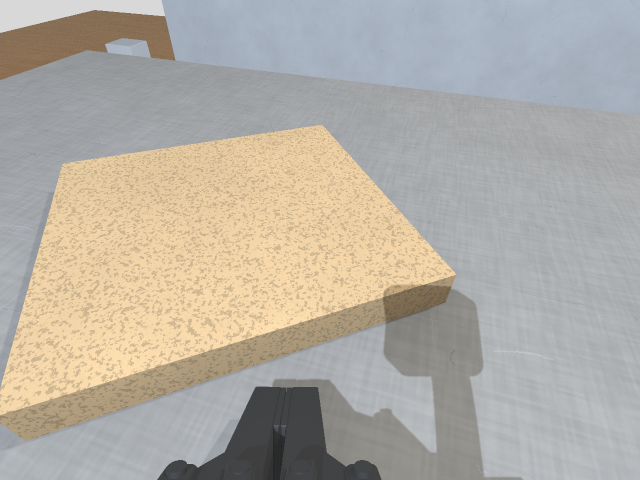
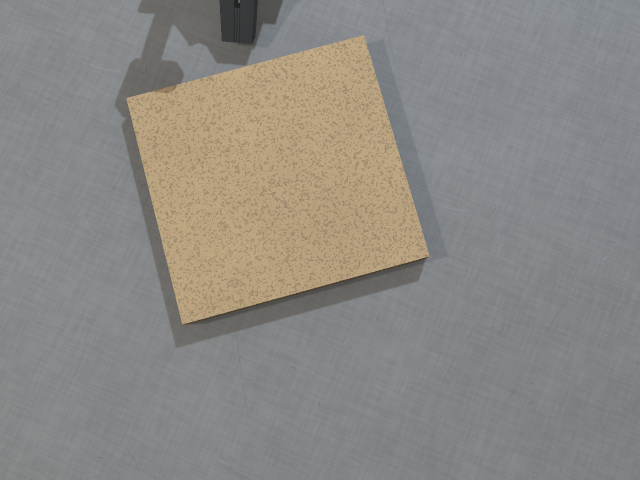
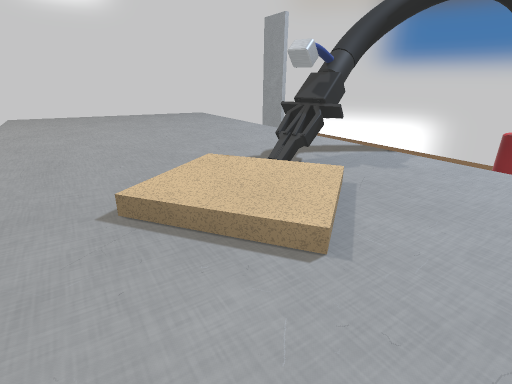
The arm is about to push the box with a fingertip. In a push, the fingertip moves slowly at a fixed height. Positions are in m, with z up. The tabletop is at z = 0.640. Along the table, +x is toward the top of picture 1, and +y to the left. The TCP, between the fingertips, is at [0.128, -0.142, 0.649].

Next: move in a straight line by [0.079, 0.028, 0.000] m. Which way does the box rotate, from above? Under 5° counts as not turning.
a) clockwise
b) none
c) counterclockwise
b
